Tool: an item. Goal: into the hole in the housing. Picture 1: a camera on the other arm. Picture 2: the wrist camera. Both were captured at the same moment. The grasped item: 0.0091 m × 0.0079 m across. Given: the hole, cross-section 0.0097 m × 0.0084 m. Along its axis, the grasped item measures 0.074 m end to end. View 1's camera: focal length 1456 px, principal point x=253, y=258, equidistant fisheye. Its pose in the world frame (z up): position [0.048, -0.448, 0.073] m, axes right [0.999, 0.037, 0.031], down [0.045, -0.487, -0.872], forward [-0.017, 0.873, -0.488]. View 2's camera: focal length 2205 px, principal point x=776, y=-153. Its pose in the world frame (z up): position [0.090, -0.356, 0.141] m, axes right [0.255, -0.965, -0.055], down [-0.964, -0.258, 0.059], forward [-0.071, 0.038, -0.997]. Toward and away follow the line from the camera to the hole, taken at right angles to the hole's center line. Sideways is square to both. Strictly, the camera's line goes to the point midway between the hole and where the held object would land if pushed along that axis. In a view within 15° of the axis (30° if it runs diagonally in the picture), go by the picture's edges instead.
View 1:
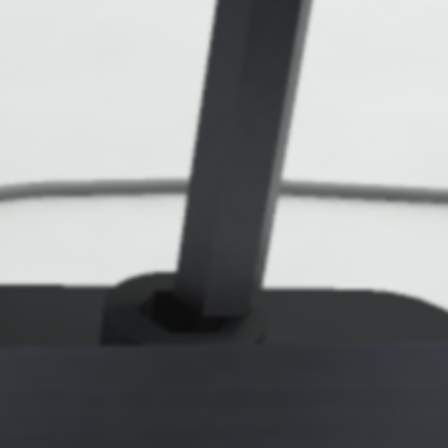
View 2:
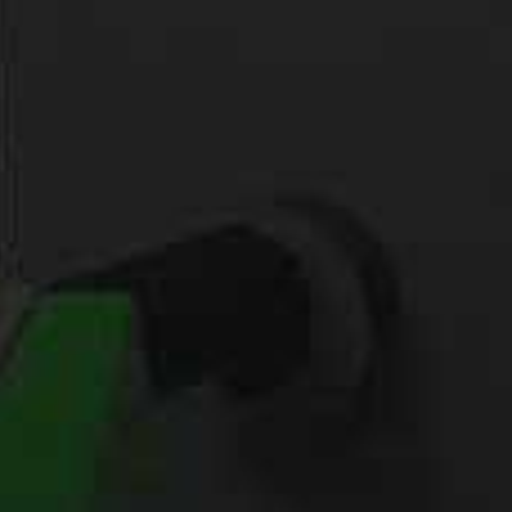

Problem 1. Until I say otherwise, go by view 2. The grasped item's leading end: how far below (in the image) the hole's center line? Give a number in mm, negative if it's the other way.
-2.6
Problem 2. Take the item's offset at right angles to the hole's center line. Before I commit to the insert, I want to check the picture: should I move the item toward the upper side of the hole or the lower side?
Move it toward the lower side in the picture.
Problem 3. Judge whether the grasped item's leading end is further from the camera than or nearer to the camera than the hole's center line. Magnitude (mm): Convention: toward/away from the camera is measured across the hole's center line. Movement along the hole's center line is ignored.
nearer, 1.4 mm
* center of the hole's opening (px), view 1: x=185, y=311
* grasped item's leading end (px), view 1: x=216, y=300
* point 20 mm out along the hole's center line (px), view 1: x=211, y=126
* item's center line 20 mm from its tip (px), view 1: x=246, y=115
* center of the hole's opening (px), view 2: x=247, y=330
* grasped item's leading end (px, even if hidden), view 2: x=243, y=288
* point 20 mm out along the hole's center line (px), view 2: x=146, y=386
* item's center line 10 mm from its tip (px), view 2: x=194, y=310
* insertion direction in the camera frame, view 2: [0.06, 0.06, 1.00]
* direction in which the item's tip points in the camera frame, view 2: [0.06, 0.07, 1.00]
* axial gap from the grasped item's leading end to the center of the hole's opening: 1.3 mm
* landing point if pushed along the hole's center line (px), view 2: x=249, y=285
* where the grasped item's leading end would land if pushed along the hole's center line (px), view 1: x=214, y=311
